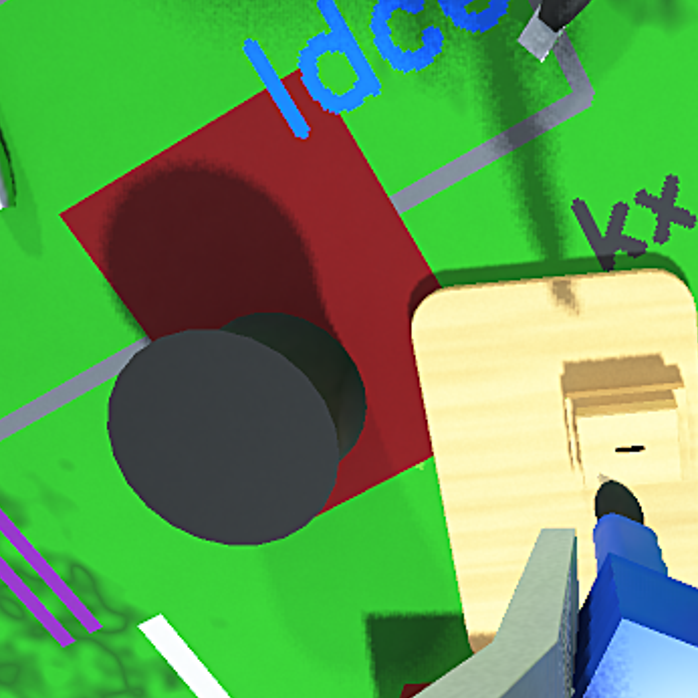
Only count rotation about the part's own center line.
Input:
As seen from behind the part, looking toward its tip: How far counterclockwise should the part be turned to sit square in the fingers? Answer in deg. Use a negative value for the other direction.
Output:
+26
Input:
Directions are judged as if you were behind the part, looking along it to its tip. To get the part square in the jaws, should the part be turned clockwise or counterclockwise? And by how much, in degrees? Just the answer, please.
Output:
26 deg counterclockwise
